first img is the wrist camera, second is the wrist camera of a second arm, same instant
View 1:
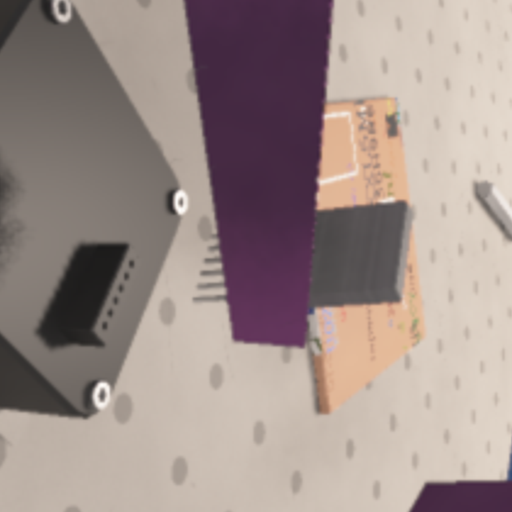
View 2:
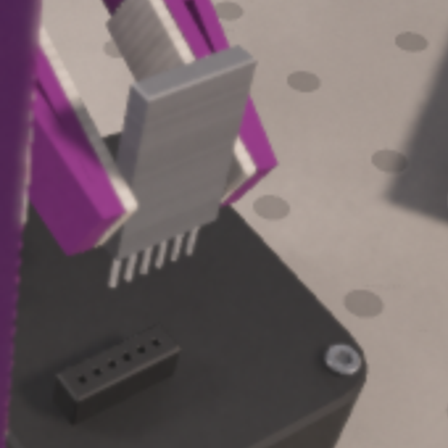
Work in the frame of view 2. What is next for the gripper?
Tilt the gripped connector's back end 6° to the near side, pivoting on its leading end. Shift the gripped connector 1.3 mm left and 4.8 mm to the near side. Then push it straight in.
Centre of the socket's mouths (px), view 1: (118, 294)
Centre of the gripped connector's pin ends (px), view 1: (203, 267)
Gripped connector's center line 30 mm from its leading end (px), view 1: (379, 251)
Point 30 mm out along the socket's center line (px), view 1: (280, 301)
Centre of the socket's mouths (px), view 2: (119, 360)
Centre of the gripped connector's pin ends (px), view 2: (150, 268)
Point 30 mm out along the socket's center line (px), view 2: (150, 225)
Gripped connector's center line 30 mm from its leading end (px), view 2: (189, 95)
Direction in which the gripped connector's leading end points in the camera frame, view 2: [-0.03, 0.70, 0.71]
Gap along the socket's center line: 15.9 mm
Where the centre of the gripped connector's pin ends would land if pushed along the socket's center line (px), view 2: (134, 335)
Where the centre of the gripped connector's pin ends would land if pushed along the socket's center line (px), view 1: (121, 265)
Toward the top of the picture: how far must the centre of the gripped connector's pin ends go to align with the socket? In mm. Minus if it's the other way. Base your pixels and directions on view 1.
-4.9
